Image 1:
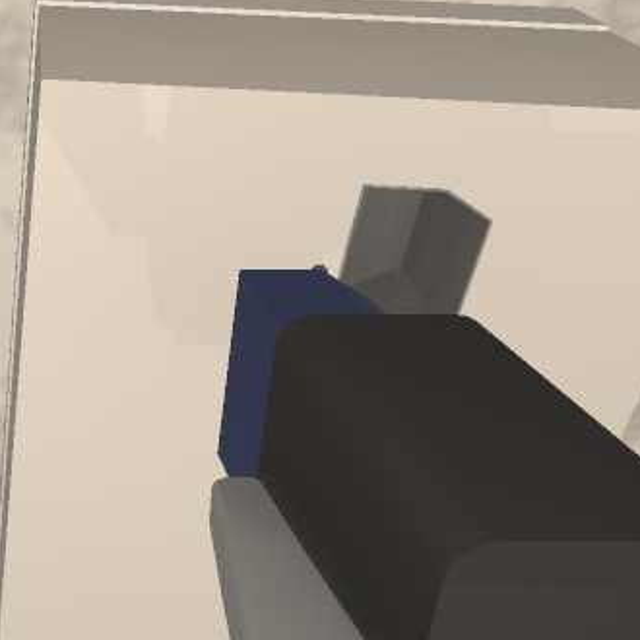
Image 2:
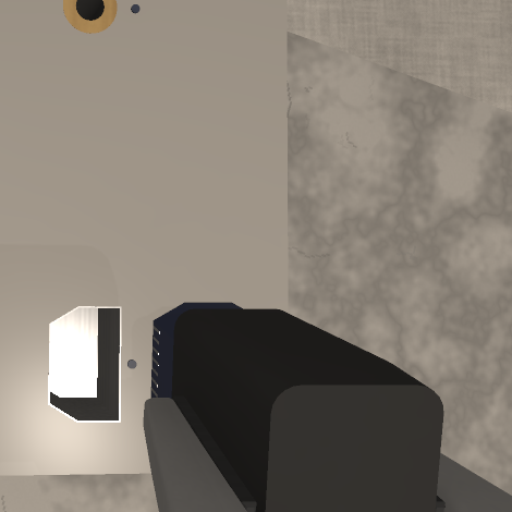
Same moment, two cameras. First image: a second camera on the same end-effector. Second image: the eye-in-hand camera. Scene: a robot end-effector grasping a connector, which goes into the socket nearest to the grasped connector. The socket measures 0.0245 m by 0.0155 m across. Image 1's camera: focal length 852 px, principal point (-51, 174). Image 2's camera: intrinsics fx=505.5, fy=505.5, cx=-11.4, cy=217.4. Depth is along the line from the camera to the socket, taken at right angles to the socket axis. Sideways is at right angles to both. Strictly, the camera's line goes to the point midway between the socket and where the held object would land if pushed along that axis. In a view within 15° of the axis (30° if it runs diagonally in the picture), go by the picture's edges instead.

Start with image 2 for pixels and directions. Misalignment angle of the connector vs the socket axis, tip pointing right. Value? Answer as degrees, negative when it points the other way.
4.8

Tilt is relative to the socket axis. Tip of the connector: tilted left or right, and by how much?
Right by 4.8°

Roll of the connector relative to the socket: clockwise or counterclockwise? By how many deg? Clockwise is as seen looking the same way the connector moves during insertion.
Counterclockwise, 1.7°

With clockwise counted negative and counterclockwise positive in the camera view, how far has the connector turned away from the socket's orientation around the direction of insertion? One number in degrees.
+1.7°

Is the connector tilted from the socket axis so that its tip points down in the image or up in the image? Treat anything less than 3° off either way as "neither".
Up

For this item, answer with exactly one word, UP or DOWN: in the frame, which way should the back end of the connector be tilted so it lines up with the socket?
UP

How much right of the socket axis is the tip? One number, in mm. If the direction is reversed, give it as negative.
17

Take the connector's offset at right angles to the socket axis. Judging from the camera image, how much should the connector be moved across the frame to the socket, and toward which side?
17 mm toward the left

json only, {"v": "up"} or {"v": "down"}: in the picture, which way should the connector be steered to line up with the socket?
{"v": "down"}
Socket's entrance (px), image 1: (404, 276)
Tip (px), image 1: (292, 364)
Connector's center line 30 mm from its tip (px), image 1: (433, 561)
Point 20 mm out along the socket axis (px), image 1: (479, 382)
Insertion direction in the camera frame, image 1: [0.08, -0.45, 0.89]
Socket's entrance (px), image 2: (85, 363)
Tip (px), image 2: (189, 361)
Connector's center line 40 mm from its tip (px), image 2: (325, 491)
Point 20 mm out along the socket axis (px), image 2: (115, 390)
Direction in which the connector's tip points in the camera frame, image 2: [0.00, -0.10, 1.00]
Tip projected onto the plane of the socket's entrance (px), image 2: (159, 346)
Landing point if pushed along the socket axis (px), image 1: (262, 292)
